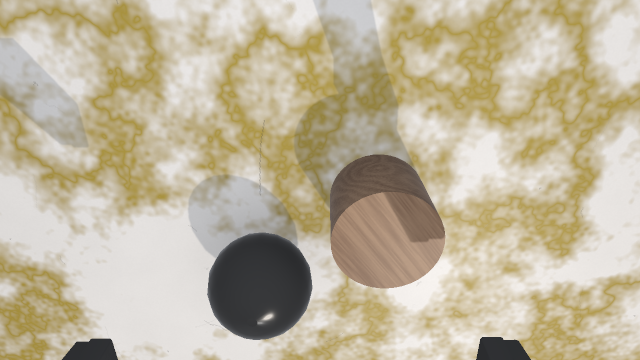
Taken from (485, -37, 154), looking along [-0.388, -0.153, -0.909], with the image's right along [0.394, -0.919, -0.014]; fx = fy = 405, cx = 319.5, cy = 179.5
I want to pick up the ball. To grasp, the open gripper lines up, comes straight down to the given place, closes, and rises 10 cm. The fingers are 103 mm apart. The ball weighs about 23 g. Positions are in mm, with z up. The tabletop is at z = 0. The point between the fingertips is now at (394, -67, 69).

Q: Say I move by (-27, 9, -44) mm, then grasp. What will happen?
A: It's held firmly, and lifts cleanly.
